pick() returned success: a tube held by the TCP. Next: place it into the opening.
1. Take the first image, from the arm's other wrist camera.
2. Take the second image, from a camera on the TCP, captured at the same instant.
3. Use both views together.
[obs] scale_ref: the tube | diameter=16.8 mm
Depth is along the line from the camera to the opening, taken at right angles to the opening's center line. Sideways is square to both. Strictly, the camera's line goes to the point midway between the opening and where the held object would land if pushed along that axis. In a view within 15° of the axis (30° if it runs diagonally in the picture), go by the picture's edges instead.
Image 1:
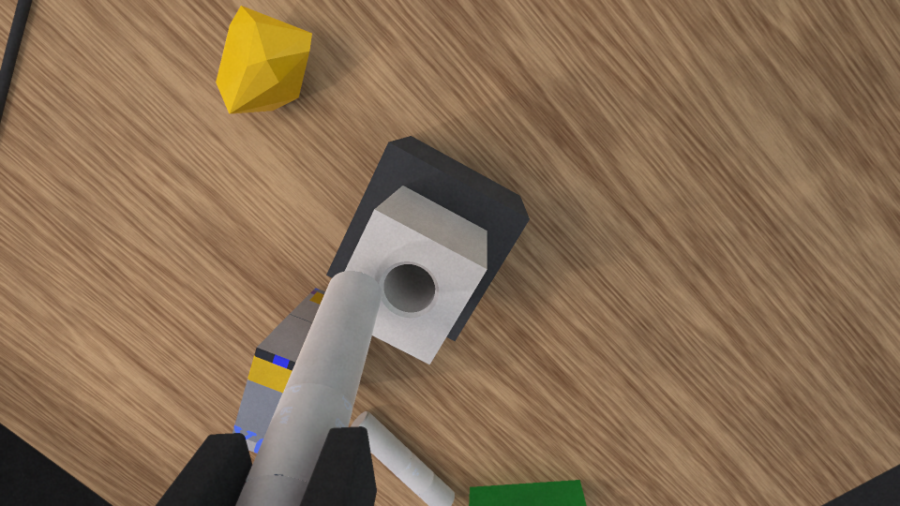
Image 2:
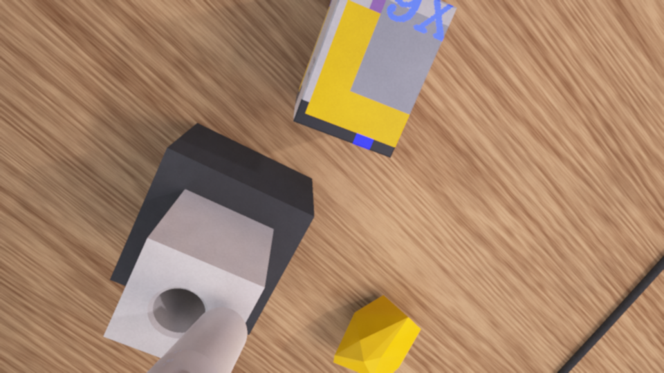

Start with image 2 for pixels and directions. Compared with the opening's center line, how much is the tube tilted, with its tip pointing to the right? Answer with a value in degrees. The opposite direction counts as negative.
+8
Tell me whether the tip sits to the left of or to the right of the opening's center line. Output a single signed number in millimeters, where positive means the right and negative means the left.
+15.3
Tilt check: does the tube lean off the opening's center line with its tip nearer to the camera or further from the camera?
further
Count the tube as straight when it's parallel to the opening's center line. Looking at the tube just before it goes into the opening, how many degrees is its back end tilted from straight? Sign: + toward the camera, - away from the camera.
+17°
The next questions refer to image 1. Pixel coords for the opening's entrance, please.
(408, 290)
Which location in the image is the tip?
(356, 289)
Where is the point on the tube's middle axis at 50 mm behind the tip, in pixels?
(305, 438)
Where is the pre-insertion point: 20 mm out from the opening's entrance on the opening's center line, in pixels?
(396, 317)
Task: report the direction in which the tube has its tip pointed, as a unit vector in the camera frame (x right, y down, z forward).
[0.05, -0.59, 0.80]
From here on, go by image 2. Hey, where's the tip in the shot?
(221, 332)
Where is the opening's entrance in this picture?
(178, 313)
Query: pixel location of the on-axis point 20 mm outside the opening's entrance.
(160, 352)
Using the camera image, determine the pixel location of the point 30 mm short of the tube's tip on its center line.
(197, 367)
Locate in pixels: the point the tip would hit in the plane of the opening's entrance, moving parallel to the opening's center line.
(225, 318)
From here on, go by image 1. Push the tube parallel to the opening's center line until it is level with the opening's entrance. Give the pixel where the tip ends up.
(362, 280)
